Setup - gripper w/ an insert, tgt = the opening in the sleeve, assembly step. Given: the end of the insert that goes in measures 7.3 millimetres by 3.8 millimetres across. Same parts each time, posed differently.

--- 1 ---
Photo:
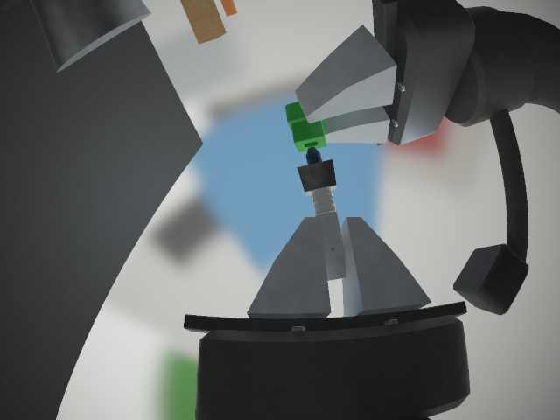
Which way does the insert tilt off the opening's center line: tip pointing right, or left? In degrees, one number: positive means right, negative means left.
-2.6
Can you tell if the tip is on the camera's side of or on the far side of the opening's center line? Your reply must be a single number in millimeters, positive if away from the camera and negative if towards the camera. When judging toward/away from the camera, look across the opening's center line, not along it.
-1.3
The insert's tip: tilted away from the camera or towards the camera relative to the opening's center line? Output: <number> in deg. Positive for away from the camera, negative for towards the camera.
-1.7
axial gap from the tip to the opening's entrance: 2.5 mm

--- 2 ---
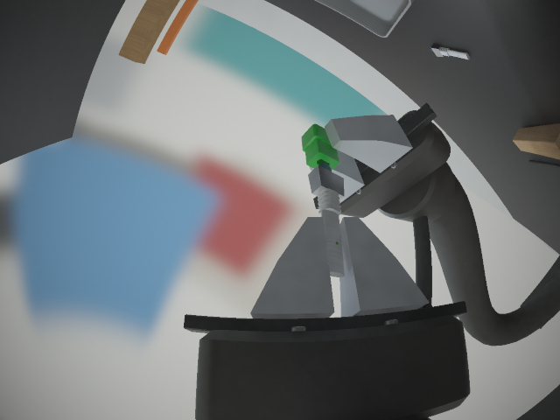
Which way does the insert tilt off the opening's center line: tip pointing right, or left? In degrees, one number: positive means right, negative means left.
+1.5
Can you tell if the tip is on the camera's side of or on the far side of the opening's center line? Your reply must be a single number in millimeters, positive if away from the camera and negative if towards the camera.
-1.8
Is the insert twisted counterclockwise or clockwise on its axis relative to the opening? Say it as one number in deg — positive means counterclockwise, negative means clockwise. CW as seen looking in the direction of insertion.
+0.2
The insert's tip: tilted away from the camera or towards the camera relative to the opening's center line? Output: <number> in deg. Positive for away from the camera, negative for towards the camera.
+1.6
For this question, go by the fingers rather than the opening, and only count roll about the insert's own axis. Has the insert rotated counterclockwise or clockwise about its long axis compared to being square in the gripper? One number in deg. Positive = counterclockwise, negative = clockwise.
-31.3
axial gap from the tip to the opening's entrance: 1.2 mm

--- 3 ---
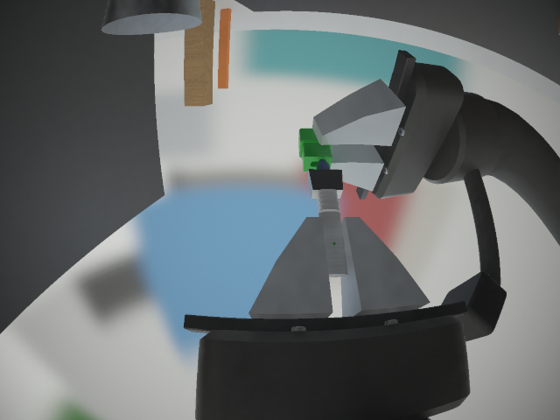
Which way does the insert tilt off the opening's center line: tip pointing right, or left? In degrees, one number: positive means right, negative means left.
+0.3
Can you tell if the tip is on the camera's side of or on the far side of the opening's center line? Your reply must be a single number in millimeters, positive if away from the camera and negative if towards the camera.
-2.8
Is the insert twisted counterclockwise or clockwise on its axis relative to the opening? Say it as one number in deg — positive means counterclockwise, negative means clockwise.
-0.5
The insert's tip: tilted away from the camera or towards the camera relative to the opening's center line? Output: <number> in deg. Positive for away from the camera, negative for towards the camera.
-1.5
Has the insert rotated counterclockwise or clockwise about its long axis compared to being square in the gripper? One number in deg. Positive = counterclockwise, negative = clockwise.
0.0
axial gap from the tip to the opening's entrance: 0.2 mm

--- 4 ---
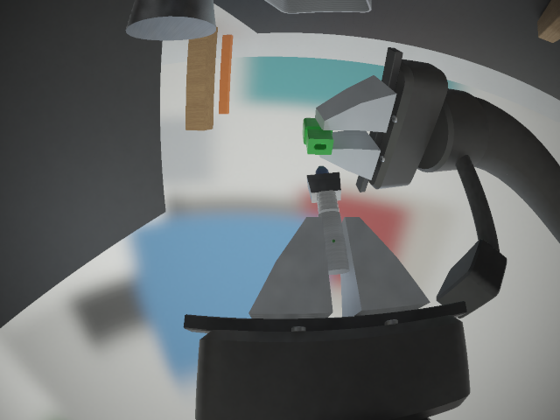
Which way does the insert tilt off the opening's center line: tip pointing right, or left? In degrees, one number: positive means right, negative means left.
0.0
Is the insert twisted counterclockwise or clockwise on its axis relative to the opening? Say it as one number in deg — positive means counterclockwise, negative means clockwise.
+8.5
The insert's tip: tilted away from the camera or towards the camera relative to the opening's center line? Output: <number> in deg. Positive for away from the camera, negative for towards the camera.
0.0
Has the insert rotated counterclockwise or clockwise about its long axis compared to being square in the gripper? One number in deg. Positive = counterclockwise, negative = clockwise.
+8.5
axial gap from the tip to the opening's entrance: 19.0 mm

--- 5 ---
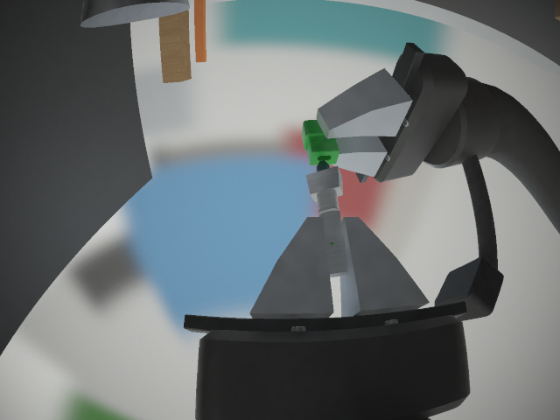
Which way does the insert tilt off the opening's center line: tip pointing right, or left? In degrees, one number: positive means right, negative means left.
+2.6
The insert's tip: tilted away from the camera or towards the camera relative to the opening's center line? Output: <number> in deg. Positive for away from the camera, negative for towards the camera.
+8.1
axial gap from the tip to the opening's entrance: 2.0 mm

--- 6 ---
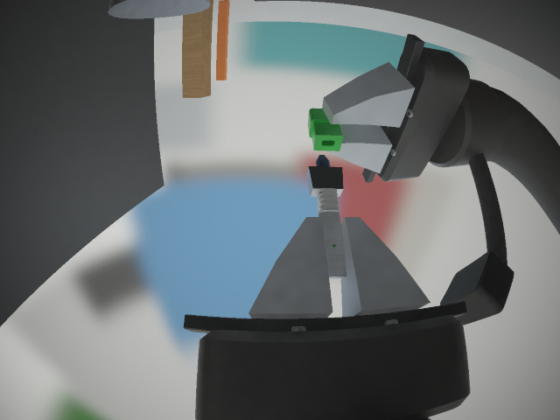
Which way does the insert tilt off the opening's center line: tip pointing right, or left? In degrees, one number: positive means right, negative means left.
+0.7
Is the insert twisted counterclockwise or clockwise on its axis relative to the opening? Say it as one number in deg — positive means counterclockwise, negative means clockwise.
-2.7
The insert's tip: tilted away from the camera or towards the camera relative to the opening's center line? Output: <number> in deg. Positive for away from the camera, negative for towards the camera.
-5.6
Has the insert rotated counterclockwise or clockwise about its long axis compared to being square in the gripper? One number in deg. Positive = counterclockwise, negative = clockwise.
-2.8
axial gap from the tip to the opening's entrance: 9.6 mm

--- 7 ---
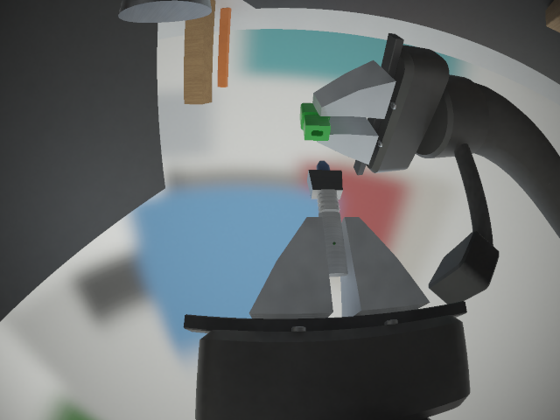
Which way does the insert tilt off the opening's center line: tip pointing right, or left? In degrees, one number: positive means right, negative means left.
0.0
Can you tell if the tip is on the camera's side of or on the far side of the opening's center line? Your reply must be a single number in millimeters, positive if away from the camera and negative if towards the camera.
0.0
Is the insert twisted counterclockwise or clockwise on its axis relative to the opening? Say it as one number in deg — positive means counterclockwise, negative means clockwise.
0.0
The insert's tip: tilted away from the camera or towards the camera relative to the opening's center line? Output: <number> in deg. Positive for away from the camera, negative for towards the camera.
0.0
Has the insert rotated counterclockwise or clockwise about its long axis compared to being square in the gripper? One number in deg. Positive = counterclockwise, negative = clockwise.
0.0
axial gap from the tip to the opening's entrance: 24.6 mm

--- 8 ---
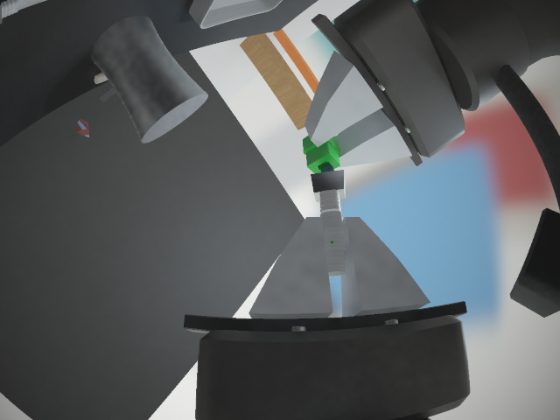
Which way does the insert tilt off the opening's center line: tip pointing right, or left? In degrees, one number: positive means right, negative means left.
+2.0
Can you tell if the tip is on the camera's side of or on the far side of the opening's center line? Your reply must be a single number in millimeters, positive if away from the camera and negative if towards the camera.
-1.3
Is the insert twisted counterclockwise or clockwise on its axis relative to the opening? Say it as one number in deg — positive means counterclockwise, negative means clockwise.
-26.3
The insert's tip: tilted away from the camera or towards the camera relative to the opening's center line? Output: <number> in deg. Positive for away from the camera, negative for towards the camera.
+2.5
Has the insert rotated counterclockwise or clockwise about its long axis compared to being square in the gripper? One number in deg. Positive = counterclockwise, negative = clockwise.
+16.2
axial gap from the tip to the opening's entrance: 0.2 mm
